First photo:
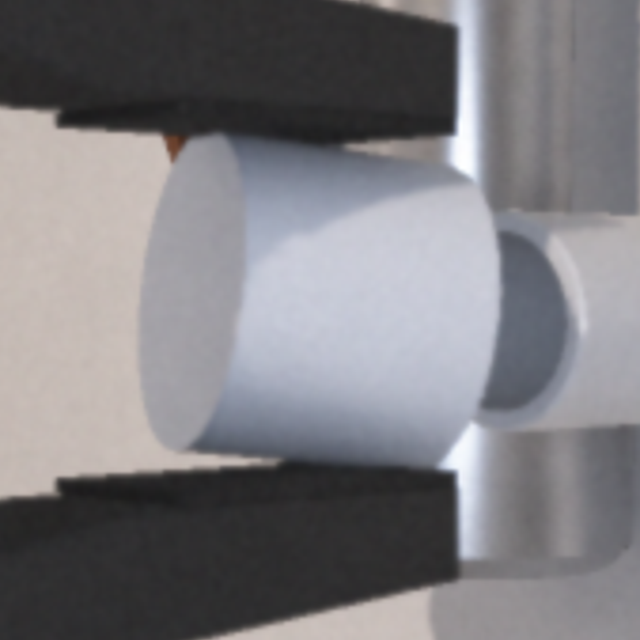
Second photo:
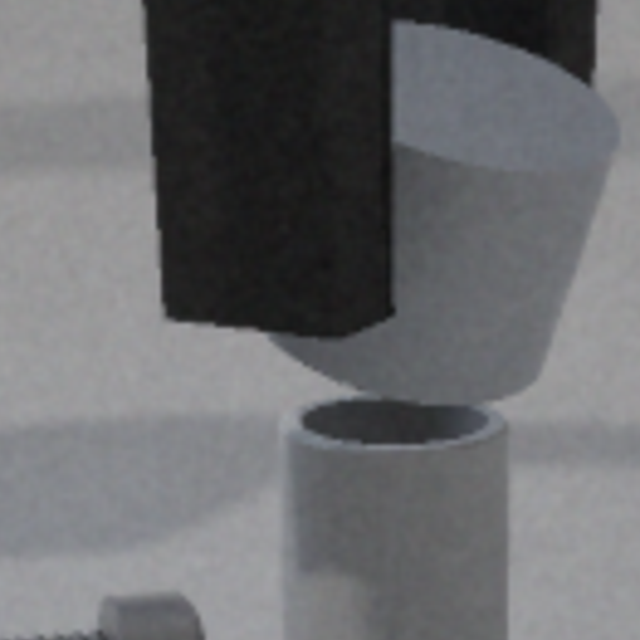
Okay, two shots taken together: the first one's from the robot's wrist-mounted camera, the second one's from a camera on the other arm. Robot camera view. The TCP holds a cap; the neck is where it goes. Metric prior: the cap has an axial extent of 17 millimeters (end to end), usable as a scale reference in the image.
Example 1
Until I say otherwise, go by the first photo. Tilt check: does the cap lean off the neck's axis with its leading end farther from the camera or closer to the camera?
Closer
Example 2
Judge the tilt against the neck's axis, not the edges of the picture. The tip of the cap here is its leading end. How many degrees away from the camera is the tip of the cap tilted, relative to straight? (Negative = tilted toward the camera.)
-20.6°
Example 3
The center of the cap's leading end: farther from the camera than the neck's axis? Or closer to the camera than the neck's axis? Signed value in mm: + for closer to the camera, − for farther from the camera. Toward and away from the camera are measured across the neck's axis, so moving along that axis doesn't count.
0
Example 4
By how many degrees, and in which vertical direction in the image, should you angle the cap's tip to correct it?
6.5° up
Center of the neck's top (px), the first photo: [497, 321]
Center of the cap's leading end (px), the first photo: [430, 318]
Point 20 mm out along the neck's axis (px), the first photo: [273, 323]
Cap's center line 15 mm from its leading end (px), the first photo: [212, 292]
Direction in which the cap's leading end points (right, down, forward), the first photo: [0.93, 0.11, 0.36]
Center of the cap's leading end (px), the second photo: [390, 323]
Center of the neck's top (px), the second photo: [393, 419]
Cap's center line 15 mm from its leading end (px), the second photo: [453, 116]
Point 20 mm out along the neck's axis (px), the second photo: [392, 113]
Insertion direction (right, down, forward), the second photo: [0.04, 0.97, 0.22]
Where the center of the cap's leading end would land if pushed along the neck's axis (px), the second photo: [391, 420]
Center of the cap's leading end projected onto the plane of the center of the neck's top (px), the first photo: [498, 317]
